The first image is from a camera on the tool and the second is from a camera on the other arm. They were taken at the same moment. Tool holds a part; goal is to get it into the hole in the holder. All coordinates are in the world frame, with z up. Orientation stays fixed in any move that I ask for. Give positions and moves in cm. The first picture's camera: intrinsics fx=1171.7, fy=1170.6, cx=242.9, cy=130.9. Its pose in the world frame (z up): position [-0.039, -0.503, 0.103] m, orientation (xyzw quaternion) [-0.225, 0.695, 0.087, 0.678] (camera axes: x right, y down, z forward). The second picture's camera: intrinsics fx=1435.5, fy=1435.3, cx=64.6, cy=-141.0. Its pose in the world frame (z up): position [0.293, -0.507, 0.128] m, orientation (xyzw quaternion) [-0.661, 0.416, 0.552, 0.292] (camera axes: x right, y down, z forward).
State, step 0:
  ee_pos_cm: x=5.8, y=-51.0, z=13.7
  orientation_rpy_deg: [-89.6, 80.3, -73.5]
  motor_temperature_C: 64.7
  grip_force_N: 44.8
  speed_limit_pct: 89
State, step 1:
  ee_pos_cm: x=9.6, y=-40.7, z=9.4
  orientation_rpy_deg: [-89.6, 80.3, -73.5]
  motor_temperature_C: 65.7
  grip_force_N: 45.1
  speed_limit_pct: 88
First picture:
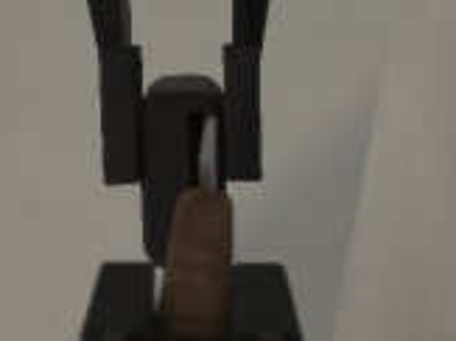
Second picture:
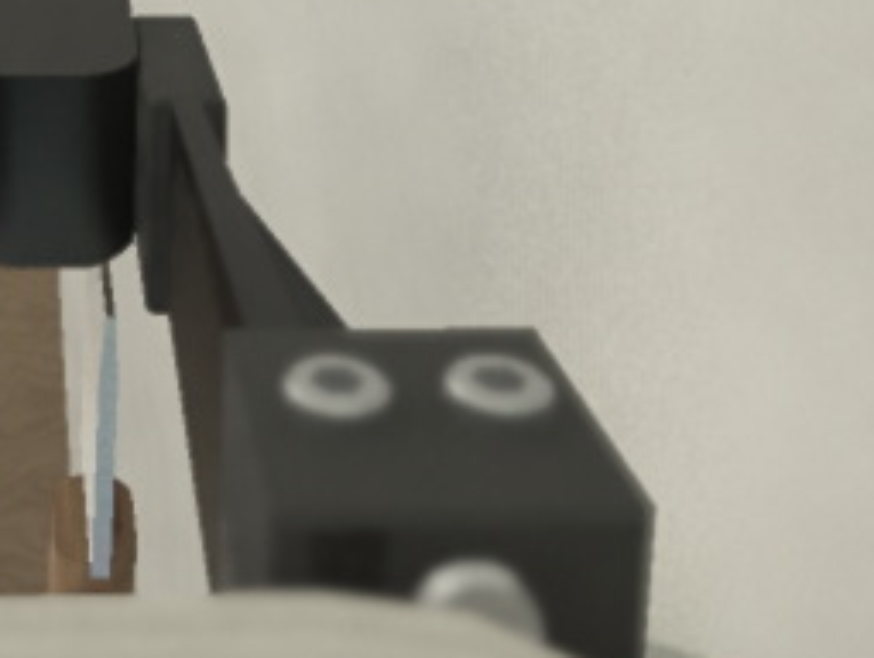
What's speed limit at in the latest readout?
88%
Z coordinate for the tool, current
9.4
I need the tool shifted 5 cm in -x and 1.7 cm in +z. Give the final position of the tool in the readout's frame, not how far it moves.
x=4.6, y=-40.7, z=11.1
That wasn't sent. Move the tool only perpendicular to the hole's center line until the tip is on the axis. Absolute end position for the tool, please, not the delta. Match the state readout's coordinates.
x=9.6, y=-40.5, z=9.7
